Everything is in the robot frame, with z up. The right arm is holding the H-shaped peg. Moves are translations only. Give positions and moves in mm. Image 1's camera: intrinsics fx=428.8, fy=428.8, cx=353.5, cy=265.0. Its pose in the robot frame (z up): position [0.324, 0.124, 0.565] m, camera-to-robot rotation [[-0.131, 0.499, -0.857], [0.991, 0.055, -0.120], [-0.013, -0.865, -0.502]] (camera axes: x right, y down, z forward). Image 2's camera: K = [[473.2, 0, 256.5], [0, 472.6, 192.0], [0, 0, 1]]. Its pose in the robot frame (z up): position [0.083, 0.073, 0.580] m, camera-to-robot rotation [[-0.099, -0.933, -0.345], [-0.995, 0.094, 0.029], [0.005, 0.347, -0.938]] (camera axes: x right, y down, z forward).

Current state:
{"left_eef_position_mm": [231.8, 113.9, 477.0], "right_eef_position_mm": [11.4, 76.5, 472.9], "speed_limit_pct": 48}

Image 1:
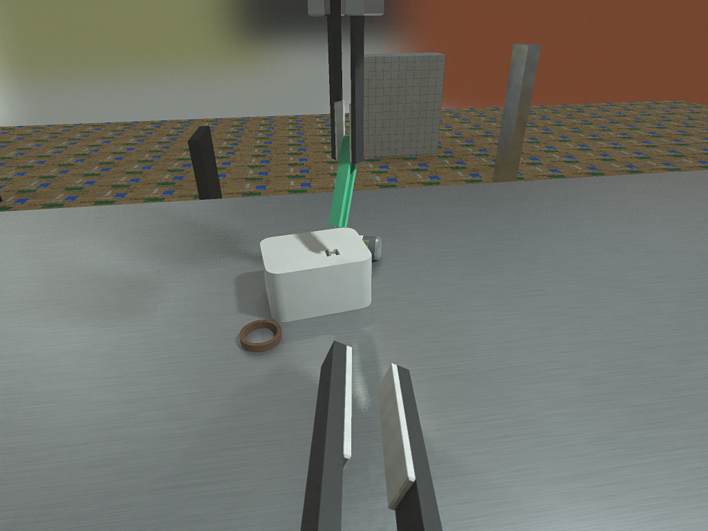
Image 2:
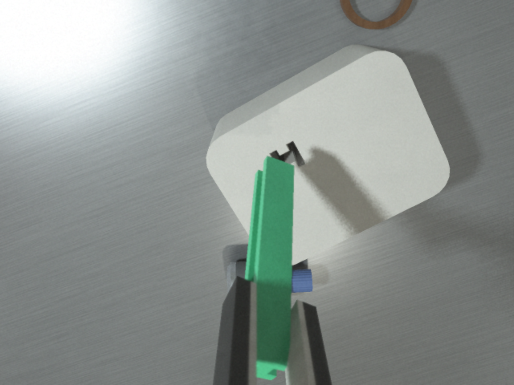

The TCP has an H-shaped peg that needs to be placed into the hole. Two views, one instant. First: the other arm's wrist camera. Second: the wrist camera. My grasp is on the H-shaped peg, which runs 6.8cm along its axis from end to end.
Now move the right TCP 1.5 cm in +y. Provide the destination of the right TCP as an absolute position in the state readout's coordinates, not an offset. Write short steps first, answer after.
Now at [11.4, 76.5, 472.9]
Move by [0.0, 15.0, 0.0]
x: 11.4 + 0.0 = 11.4
y: 76.5 + 15.0 = 91.5
z: 472.9 + 0.0 = 472.9
=> [11.4, 91.5, 472.9]
